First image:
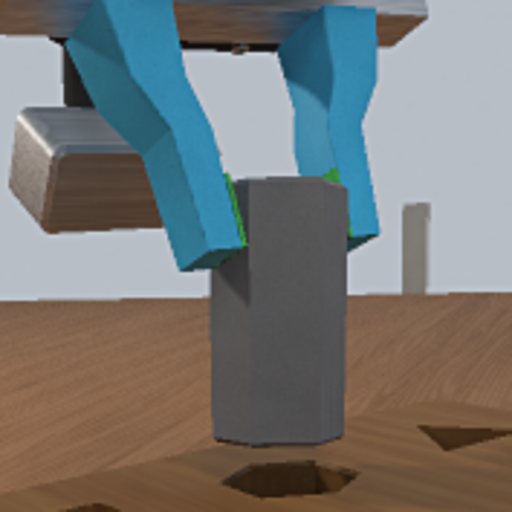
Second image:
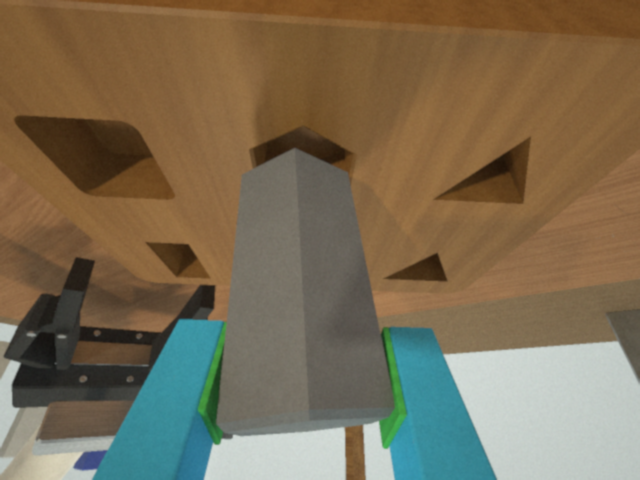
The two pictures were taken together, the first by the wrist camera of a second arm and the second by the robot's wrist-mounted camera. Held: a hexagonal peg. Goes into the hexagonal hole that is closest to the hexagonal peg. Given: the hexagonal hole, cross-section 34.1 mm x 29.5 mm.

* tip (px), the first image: [278, 440]
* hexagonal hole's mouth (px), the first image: [290, 478]
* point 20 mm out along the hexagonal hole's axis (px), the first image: [287, 398]
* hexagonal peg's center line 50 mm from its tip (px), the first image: [278, 225]
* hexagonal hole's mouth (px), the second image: [303, 174]
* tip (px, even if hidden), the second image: [296, 192]
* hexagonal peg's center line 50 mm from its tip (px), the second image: [305, 375]
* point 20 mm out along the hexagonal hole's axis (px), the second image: [299, 226]
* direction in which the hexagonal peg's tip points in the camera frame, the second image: [-0.08, -0.81, 0.58]
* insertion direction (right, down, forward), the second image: [0.02, -0.85, 0.52]
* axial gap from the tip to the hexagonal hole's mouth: 9 mm
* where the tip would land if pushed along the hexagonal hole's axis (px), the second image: [297, 168]
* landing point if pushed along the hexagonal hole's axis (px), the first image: [279, 477]
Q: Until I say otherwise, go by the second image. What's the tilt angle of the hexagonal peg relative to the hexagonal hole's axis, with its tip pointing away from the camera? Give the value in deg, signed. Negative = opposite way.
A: 5
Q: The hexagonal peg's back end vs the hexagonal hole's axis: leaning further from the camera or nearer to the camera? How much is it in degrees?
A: nearer, 5°
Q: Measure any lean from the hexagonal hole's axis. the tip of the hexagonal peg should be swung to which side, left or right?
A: right
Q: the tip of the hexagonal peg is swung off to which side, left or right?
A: left
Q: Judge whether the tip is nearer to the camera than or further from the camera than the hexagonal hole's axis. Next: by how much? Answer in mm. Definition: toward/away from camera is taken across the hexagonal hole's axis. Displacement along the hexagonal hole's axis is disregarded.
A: nearer, 2 mm
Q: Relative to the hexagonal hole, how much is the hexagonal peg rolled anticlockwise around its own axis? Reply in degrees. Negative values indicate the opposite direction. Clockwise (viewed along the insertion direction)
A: 0
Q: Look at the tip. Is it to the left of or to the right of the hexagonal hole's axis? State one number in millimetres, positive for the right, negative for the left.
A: -2
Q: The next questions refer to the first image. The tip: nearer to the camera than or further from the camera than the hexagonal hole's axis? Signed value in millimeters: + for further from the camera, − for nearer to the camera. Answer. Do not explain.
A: 1
